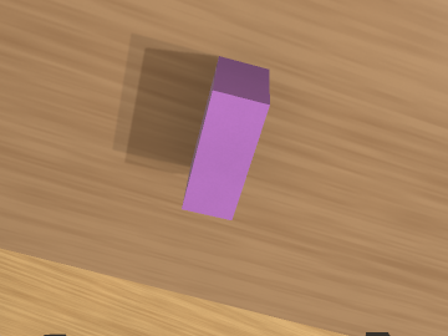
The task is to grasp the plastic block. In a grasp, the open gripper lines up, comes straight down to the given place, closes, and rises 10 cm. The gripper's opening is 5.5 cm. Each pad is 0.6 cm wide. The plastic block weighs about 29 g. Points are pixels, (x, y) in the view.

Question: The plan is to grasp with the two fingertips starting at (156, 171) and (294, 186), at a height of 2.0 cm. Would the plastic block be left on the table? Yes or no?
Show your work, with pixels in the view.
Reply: Way in: clear.
The fingers overlap it by 1.0 cm from their tips.
Width at the pads: 2.0 cm
Once gripped, the pads press on it head-on.
Weight: about 29 g
Center of mass: (225, 139), 1.6 cm horizontally from the middle of where it's gripped
The pads can hold that.
Answer: No
